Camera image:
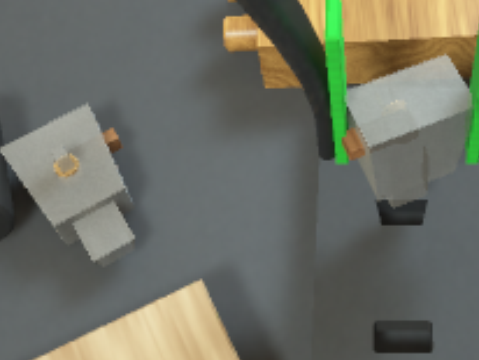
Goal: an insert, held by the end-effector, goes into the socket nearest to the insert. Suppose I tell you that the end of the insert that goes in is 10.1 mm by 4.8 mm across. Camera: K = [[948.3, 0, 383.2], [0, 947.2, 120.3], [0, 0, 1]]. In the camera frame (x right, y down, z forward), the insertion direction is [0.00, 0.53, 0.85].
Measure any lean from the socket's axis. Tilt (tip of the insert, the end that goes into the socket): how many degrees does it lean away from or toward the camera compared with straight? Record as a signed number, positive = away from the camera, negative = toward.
-2.0°
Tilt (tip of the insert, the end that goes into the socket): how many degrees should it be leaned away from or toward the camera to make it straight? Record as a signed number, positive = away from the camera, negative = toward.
2.0°
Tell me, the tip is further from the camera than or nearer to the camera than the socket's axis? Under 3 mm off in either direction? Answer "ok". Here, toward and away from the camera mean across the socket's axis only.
ok
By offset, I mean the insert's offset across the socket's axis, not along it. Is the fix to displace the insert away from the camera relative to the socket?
No
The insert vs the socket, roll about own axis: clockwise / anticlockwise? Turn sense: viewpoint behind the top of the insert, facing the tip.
anticlockwise
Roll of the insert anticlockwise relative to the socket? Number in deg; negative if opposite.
+24.3
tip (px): x=405, y=193
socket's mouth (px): x=401, y=212
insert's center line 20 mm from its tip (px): x=407, y=143
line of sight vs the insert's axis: 29.5°
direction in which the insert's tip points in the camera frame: [0.00, 0.56, 0.83]
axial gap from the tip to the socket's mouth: 6.8 mm
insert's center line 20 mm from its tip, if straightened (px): x=407, y=146
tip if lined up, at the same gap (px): x=402, y=198
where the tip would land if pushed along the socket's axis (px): x=404, y=207
